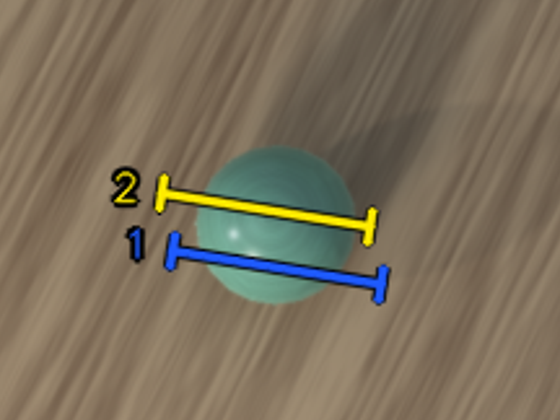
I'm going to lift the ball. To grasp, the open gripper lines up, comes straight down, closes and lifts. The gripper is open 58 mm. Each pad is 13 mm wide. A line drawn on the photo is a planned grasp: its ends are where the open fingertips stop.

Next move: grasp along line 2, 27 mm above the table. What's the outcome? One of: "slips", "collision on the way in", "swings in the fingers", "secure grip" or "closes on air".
secure grip
